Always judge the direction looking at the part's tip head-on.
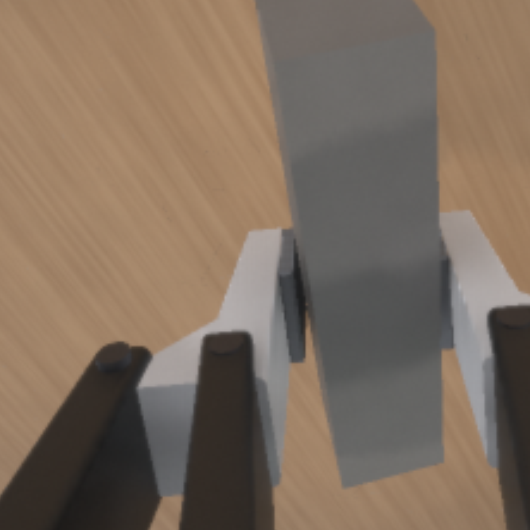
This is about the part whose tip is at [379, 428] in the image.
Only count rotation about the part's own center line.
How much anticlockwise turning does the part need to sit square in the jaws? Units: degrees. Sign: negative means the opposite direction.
10
